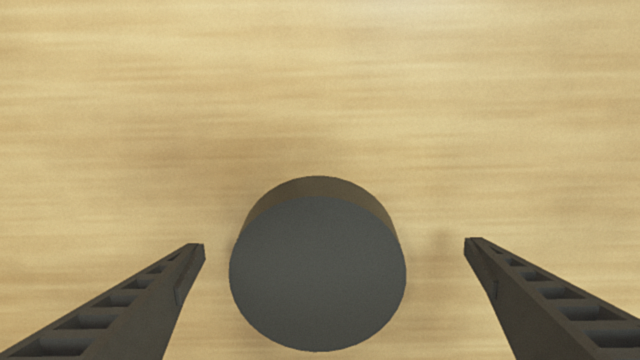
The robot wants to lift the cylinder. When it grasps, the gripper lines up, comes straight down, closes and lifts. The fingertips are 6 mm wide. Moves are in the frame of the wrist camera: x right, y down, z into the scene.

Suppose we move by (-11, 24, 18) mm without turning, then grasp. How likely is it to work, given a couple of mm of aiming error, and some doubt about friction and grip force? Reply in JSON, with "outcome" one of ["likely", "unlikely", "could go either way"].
{"outcome": "could go either way"}
